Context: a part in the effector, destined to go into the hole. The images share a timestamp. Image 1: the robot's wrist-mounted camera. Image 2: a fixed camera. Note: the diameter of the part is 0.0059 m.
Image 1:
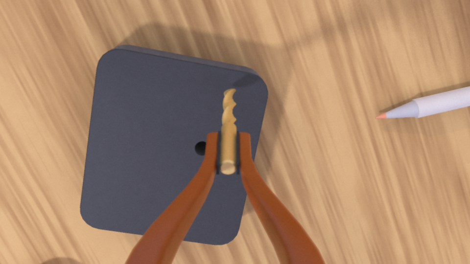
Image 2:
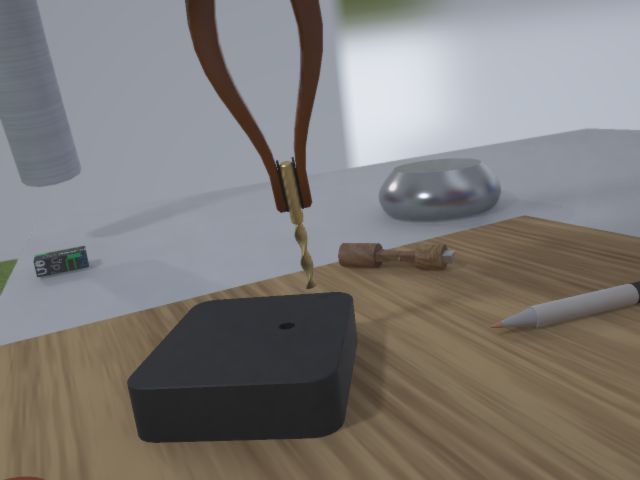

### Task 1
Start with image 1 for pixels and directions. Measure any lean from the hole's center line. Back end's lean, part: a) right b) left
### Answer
b

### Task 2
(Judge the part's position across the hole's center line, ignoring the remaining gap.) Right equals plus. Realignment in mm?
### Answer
-13.1 mm

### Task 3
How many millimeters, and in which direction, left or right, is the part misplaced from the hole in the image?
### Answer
13.1 mm, right

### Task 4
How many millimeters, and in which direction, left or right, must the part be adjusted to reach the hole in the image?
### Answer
13.1 mm, left

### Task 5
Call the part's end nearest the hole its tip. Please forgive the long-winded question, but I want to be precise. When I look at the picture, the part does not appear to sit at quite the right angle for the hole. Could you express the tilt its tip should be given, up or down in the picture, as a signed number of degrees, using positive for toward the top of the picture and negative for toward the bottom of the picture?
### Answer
-13.4°

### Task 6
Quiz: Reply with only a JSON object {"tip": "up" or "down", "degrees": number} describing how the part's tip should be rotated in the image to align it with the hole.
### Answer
{"tip": "down", "degrees": 13.4}

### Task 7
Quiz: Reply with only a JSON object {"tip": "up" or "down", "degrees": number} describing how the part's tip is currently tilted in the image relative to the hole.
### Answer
{"tip": "up", "degrees": 13.4}

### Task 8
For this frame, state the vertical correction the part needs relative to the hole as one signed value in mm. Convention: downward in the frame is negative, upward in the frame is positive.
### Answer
-29.0 mm

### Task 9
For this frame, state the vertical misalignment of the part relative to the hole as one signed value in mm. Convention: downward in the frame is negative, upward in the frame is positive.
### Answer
+29.0 mm
